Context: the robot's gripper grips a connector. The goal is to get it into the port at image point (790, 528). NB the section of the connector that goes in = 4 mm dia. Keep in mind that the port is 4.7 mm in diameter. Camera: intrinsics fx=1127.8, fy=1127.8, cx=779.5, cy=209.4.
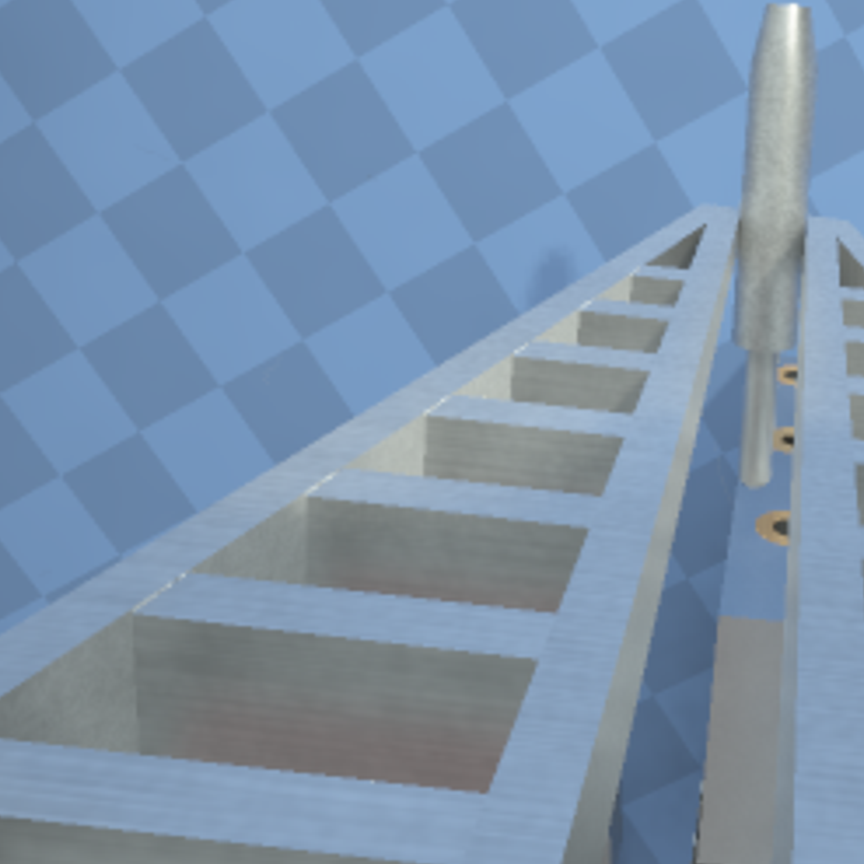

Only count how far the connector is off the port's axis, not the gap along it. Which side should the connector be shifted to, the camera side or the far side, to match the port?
The far side, 9 mm.

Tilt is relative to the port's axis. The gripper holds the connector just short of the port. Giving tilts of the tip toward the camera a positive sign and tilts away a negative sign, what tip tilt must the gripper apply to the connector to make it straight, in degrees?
-3°

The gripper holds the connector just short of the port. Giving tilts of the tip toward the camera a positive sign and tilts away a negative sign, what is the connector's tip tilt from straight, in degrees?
+3°

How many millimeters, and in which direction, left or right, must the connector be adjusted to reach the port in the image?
5 mm, right
